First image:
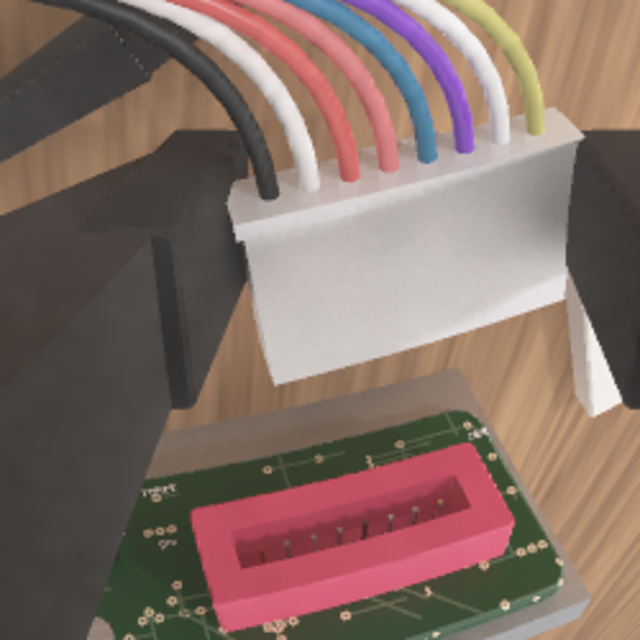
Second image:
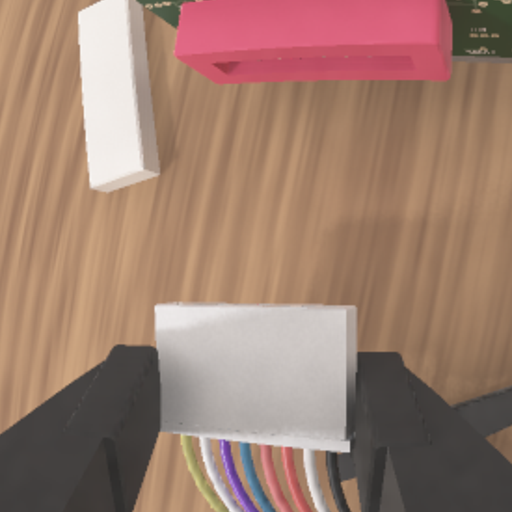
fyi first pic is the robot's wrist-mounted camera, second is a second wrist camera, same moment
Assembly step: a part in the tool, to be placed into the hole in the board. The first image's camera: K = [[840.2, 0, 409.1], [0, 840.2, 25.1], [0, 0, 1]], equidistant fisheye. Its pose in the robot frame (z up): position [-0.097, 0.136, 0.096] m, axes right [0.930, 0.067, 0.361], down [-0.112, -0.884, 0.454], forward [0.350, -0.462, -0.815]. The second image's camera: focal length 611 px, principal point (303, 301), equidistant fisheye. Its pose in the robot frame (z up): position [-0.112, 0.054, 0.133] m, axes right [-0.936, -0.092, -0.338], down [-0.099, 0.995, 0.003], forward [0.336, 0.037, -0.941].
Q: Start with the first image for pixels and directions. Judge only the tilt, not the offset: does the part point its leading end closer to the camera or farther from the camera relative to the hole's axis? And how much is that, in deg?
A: closer, 2°
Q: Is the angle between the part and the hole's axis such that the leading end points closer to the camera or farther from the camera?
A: closer
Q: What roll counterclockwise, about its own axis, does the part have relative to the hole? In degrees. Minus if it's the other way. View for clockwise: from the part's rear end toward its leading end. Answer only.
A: -1
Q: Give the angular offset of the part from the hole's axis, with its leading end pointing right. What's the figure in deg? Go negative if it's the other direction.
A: 6
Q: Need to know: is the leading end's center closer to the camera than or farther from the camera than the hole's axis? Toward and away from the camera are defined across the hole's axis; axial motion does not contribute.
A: farther
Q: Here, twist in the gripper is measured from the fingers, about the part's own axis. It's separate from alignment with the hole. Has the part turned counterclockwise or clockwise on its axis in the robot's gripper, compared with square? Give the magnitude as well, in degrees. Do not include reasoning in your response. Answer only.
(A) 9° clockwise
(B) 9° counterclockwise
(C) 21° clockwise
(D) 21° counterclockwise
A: D
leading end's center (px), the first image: (415, 326)
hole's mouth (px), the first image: (352, 522)
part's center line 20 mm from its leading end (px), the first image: (410, 195)
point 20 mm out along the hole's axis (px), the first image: (355, 454)
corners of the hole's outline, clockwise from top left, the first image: (229, 530), (454, 473), (472, 507), (241, 569)
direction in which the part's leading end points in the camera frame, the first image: [0.04, 0.90, 0.43]
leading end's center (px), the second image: (251, 304)
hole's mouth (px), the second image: (311, 64)
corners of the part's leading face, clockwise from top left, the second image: (154, 304), (173, 301), (356, 305), (345, 308)
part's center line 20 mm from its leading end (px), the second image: (253, 414)
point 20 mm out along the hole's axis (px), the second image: (300, 172)
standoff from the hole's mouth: 43.8 mm
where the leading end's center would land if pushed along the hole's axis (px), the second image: (275, 67)
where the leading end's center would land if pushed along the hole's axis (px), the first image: (395, 505)
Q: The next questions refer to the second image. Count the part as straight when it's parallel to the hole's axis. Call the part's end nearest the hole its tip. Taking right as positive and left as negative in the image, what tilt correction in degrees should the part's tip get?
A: 6°
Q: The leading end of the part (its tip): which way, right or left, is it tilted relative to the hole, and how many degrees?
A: Left, 6°
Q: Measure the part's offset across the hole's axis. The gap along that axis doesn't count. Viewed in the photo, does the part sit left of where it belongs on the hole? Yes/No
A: Yes
